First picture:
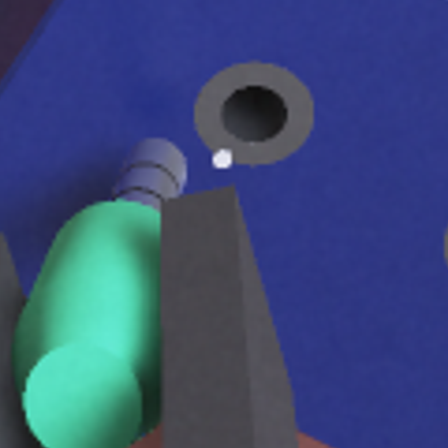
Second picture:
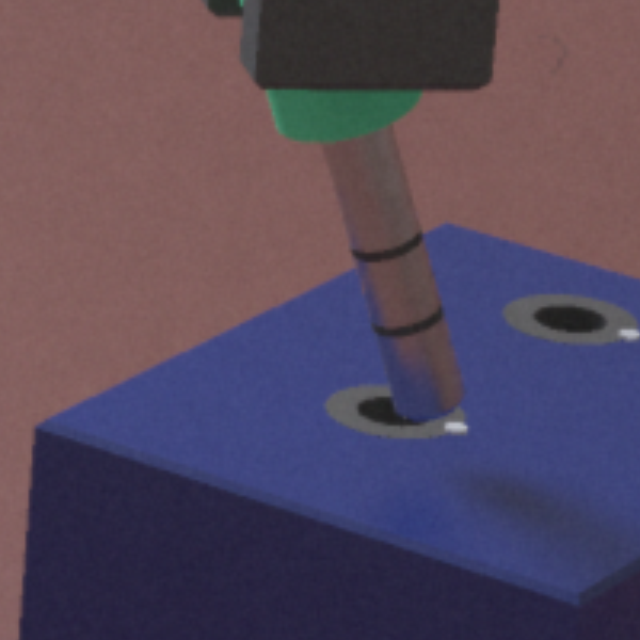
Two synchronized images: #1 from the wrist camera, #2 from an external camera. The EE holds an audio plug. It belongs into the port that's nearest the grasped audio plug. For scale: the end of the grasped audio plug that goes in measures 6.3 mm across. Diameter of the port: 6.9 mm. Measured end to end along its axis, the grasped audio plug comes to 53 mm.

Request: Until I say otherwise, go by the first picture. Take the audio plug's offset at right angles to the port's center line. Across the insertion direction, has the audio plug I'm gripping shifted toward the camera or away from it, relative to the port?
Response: It has shifted away from the camera.

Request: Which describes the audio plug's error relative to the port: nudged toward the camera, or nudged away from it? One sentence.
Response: It's nudged away from the camera.

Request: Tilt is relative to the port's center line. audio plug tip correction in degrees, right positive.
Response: -5

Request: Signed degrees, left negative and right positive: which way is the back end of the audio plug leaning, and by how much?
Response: -5°

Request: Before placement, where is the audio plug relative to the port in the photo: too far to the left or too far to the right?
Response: It's too far to the left.

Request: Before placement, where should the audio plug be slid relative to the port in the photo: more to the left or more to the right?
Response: It should be slid more to the right.

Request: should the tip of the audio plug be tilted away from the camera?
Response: no
